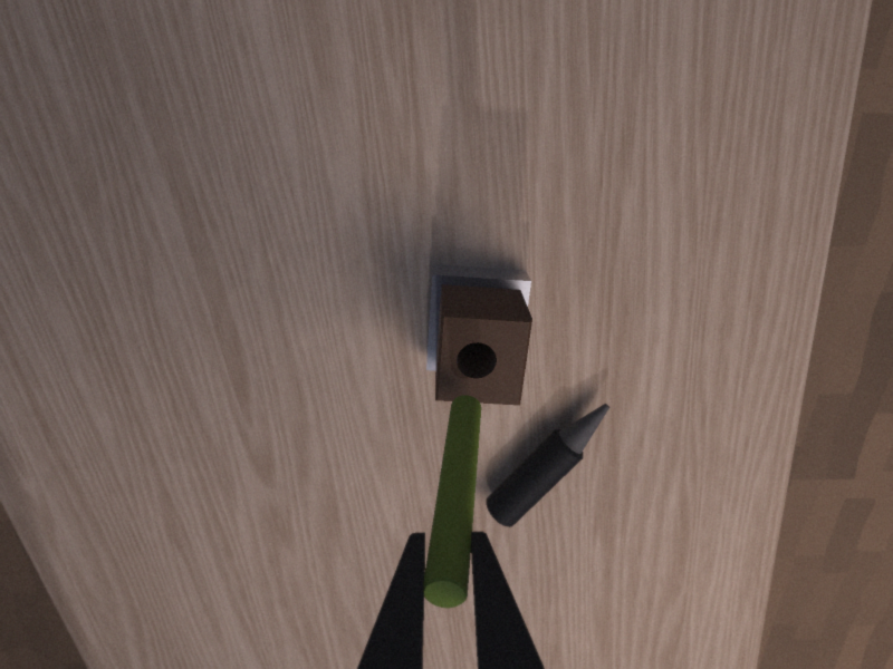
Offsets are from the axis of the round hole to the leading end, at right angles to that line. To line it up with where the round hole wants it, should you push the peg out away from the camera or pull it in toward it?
Pull in
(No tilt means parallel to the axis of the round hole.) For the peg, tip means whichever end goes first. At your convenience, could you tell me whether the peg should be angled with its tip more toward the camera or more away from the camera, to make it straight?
Away
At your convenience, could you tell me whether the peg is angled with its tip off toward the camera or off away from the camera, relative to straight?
Toward
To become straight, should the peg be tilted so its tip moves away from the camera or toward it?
It should be tilted so its tip moves away from the camera.
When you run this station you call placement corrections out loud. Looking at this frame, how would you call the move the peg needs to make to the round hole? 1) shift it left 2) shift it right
2
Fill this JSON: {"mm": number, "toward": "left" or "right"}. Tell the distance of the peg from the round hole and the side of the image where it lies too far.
{"mm": 4.6, "toward": "left"}
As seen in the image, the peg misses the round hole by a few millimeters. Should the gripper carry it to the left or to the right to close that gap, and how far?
To the right, 4.6 mm
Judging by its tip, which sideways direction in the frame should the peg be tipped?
Left
